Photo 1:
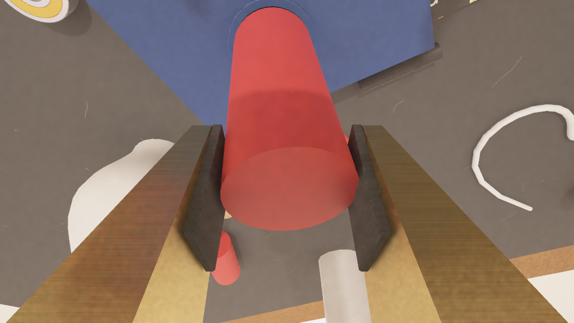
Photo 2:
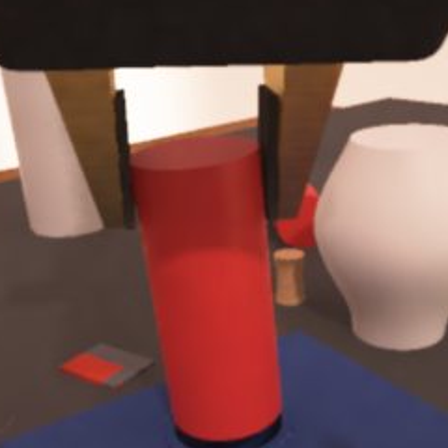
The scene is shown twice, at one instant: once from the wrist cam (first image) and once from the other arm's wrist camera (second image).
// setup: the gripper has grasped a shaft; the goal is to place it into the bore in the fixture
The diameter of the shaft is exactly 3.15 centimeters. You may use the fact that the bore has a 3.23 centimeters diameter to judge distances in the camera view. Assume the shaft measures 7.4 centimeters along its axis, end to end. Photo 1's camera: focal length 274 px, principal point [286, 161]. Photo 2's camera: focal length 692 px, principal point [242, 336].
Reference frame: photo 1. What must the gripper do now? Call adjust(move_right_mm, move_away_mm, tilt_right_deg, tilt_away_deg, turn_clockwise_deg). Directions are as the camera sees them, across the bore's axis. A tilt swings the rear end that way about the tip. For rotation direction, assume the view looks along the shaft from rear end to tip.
adjust(0.1, 2.2, -3, 0, 0)

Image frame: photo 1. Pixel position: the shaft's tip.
[272, 49]

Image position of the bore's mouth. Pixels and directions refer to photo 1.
[273, 46]

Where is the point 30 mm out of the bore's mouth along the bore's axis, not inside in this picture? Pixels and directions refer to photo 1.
[273, 85]

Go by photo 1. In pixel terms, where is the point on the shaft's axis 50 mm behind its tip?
[282, 128]

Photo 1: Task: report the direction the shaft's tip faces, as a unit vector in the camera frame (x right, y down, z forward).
[-0.09, -0.73, 0.68]

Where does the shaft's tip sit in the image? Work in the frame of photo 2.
[227, 407]

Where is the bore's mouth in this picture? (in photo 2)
[227, 421]

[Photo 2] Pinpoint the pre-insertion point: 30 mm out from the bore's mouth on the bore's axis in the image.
[221, 332]

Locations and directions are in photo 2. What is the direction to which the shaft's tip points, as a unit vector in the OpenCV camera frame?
[0.10, 0.88, 0.47]

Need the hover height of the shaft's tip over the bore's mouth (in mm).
7 mm

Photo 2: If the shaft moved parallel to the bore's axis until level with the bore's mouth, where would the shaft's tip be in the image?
[228, 426]

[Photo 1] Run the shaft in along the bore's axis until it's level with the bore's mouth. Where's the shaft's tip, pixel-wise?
[272, 41]

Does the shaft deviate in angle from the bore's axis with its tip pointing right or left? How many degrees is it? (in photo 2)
right, 3°

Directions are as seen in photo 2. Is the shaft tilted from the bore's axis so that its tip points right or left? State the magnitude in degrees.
right, 3°
